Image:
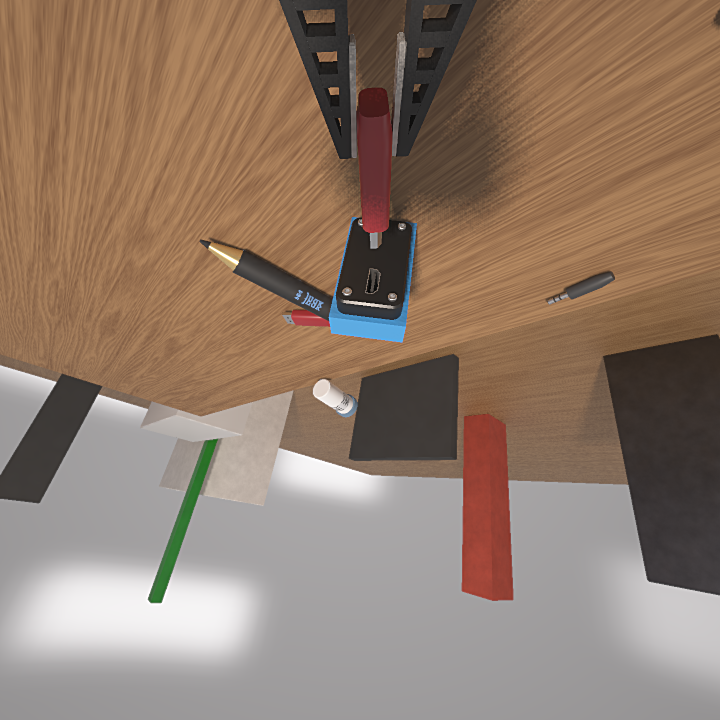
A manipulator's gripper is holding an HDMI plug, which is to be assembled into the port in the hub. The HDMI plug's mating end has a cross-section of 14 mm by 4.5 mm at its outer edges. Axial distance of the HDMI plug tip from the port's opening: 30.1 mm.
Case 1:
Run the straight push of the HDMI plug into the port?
No. Tilt the HDMI plug's tail end 2.4° right and 3.6° farther from the camera, pivoting on its leading end. Roll it 11.2° clockwise, as seen from its tail end. Move the HDMI plug 1.6 mm farther from the camera. Then slide it straight in.

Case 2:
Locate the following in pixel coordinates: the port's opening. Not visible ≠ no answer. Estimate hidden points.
(373, 281)

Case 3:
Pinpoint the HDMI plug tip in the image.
(375, 234)

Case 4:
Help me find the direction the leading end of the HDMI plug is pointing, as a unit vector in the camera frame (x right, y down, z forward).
[0.06, 0.39, 0.92]

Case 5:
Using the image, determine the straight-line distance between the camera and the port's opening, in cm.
16.3 cm

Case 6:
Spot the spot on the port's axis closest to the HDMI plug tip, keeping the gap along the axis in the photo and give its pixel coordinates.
(375, 231)
